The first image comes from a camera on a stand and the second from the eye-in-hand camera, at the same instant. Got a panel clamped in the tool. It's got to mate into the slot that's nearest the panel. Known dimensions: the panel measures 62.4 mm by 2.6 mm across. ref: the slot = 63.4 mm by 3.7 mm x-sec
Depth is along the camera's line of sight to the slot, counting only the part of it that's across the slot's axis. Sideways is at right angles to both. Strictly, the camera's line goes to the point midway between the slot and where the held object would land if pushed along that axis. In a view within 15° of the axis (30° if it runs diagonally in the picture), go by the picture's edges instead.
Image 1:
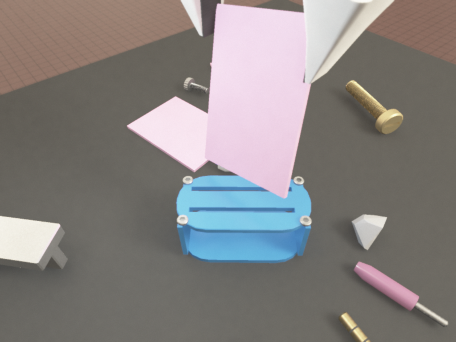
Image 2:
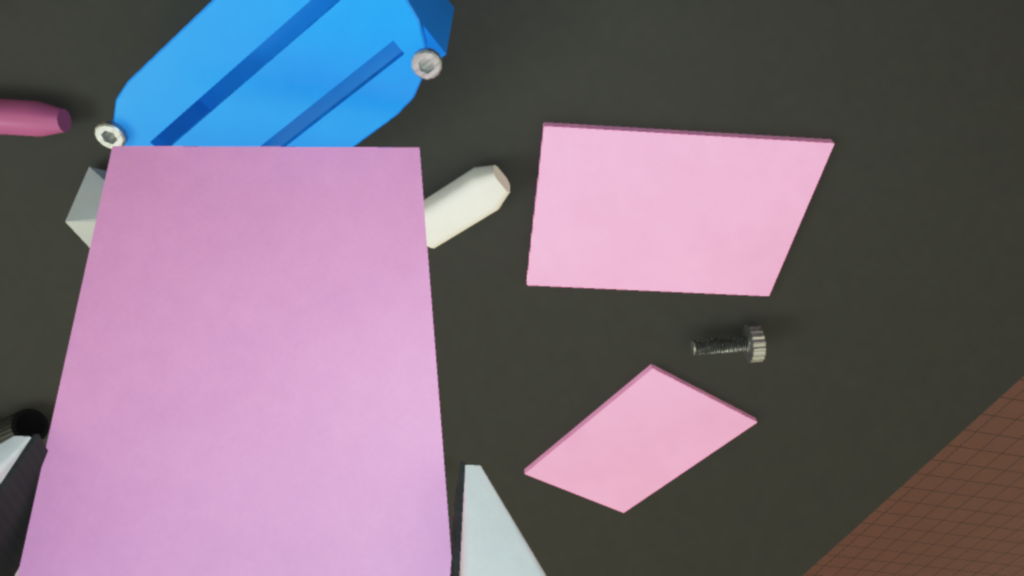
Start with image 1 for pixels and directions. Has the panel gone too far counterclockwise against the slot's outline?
No
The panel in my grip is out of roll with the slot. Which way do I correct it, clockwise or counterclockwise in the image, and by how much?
Counterclockwise, by 43°.
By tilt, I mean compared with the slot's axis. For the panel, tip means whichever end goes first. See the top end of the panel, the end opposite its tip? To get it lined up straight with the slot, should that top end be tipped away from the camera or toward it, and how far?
Toward the camera, 21 degrees.
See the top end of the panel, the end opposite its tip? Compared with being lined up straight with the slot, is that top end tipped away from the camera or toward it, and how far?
Away from the camera, 21 degrees.
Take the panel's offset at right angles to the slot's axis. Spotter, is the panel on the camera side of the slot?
Yes
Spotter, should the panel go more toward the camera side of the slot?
No
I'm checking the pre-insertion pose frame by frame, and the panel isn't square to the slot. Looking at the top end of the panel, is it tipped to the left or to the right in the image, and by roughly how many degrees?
To the right, about 6°
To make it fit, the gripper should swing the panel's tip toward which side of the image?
Right
